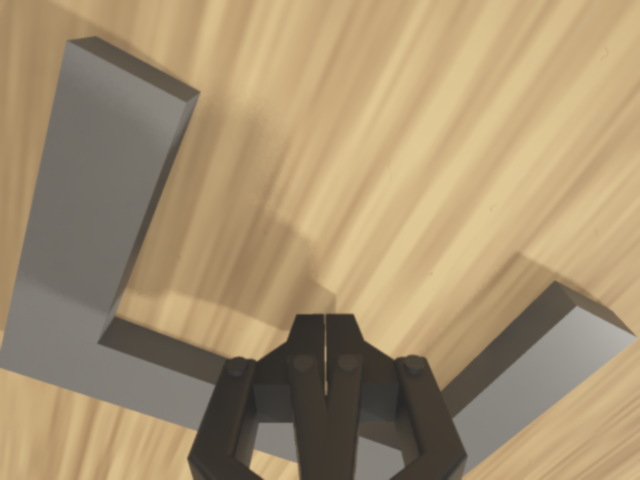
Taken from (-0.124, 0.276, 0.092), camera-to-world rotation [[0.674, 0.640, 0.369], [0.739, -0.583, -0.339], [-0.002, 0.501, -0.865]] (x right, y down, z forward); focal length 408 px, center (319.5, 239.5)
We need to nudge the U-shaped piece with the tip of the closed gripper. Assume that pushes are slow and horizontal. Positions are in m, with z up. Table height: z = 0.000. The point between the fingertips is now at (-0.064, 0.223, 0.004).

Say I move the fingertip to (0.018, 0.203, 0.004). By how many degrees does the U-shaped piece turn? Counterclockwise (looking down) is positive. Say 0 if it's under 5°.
-16
